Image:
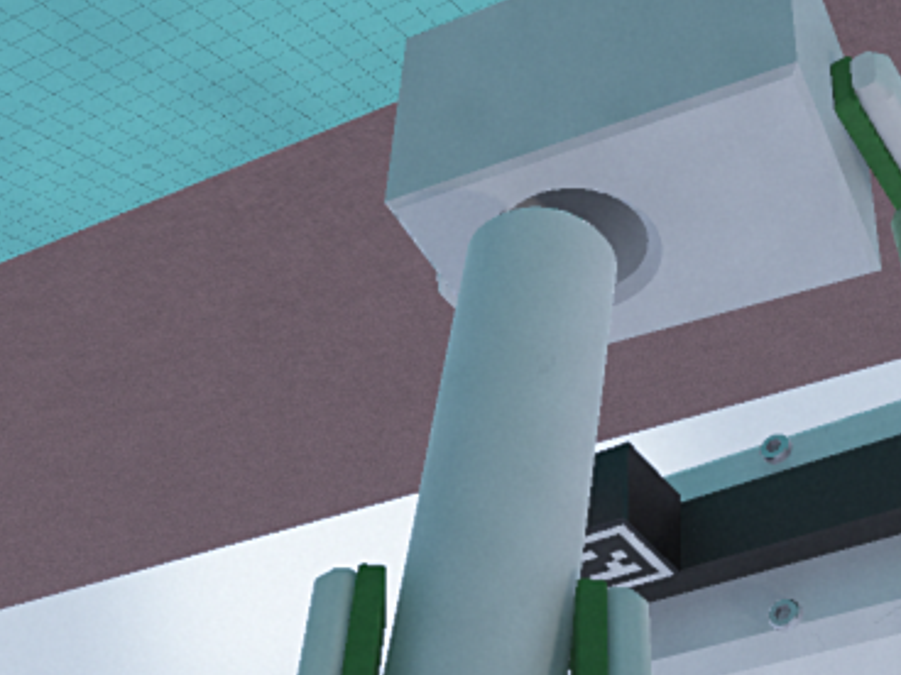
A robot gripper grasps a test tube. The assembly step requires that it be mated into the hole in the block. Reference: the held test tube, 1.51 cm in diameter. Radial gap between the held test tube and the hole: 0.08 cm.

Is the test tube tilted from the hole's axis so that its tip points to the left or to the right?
right

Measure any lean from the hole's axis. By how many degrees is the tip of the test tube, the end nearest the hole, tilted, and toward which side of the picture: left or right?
4.6° to the right

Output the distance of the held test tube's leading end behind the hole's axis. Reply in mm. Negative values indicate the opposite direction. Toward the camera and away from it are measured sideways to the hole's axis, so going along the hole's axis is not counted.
-10

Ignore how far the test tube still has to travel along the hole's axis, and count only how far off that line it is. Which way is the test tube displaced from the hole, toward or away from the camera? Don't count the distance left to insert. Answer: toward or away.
toward

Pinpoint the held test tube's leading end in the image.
(542, 256)

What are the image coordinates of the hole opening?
(571, 253)

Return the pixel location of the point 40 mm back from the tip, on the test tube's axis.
(487, 598)

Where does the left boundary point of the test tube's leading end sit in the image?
(475, 250)

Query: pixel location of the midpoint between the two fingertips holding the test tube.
(480, 598)

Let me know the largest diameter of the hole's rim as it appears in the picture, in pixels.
153 px

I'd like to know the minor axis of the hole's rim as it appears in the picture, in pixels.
105 px

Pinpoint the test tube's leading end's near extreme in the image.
(543, 207)

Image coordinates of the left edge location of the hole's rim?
(495, 251)

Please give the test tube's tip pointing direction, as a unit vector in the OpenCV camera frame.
[0.16, -0.82, 0.55]

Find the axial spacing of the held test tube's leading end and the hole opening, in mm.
10 mm

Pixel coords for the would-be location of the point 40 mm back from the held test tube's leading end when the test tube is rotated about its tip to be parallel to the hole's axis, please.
(525, 603)

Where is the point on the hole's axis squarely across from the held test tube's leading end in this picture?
(569, 321)

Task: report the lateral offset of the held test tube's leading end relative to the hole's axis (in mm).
10 mm
